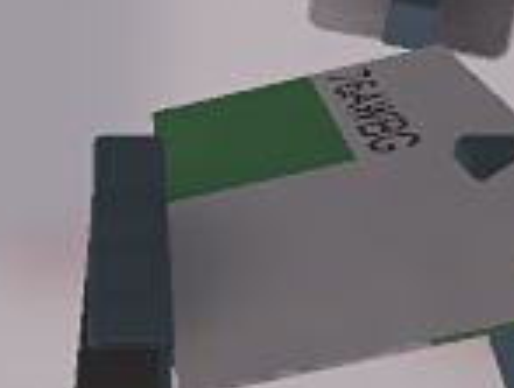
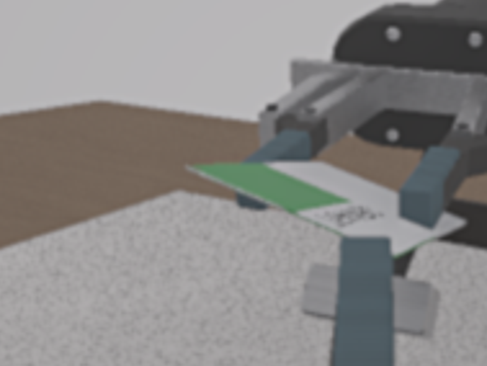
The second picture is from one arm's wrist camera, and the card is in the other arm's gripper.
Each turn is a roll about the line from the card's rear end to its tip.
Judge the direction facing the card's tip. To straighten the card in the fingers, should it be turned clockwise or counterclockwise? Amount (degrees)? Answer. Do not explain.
counterclockwise, 14 degrees
